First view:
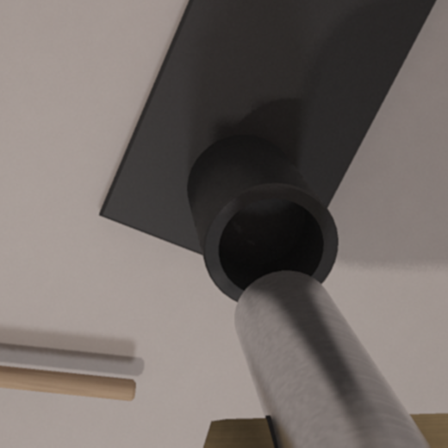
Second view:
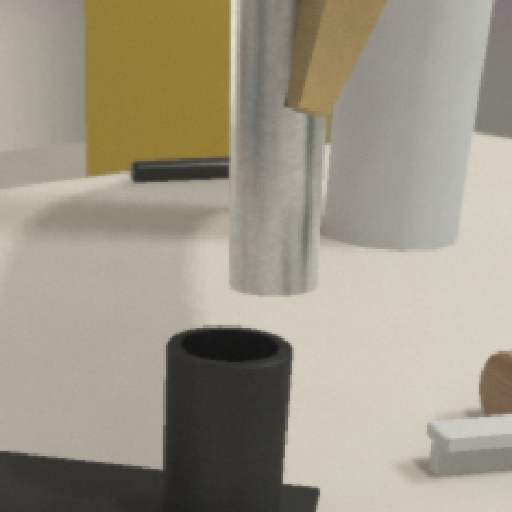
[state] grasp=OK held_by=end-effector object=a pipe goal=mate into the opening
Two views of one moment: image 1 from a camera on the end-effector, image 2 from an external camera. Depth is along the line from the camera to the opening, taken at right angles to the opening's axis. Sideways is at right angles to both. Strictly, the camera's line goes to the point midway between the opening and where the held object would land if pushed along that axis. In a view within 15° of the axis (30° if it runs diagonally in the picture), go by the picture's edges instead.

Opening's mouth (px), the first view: (270, 248)
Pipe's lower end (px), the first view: (283, 317)
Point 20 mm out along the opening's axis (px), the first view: (293, 295)
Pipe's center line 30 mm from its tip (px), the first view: (329, 410)
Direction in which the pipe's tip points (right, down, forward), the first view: [0.01, -0.29, 0.96]
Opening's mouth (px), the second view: (229, 345)
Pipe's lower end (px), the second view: (273, 283)
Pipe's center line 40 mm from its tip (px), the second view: (279, 57)
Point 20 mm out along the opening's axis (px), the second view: (234, 242)
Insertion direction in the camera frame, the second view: [-0.03, 0.88, 0.47]
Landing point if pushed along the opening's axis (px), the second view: (269, 342)
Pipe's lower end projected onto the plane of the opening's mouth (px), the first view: (271, 288)
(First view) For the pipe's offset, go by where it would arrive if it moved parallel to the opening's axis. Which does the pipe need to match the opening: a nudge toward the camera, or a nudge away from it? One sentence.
It needs a nudge toward the camera.
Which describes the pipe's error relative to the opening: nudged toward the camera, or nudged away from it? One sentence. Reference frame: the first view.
It's nudged away from the camera.
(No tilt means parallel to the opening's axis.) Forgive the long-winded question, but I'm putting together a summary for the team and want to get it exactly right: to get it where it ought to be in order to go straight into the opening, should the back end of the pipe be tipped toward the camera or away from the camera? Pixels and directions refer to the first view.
Away
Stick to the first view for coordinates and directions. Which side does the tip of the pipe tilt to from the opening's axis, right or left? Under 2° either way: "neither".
neither
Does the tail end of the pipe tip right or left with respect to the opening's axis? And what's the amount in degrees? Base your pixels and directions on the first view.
Right, 1°
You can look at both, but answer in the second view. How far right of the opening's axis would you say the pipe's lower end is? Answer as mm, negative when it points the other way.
+7.6
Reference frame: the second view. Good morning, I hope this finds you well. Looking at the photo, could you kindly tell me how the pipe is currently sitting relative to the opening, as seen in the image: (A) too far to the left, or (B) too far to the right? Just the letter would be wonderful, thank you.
B
